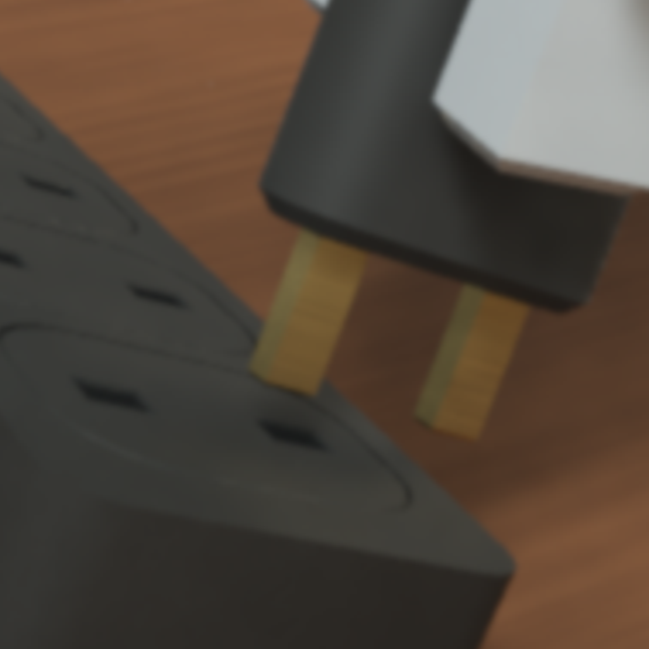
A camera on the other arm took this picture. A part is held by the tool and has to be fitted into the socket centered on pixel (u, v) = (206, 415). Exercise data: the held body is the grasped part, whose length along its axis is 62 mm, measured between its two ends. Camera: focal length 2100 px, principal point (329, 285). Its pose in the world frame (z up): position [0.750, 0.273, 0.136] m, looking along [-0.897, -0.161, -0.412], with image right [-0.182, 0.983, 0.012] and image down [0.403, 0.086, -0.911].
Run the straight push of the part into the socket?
Not yet. Swing the part's tail end 6° nearer to the camera, pivoting on its tip. Move the part 14.9 mm to the left and 9.7 mm nearer to the camera. Then push it straight in.
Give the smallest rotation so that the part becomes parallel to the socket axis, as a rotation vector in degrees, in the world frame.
[-2, 6, -3]
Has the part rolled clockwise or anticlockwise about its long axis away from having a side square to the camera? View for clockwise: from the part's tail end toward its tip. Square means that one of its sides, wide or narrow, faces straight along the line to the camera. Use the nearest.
Anticlockwise
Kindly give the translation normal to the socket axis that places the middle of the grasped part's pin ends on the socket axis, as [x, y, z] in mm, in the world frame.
[9.4, -13.1, 7.3]
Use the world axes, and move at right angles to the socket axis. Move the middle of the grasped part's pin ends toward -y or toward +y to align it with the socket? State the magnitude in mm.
-y, 13.1 mm
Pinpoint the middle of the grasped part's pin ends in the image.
(364, 409)
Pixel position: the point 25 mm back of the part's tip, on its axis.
(449, 190)
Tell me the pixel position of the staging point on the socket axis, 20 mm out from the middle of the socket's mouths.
(280, 239)
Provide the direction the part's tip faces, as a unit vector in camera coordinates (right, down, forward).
[-0.36, 0.93, 0.10]
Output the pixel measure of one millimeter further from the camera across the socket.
2.8
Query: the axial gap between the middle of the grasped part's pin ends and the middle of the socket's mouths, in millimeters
4.6 mm
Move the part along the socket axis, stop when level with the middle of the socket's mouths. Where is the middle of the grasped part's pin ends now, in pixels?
(347, 447)
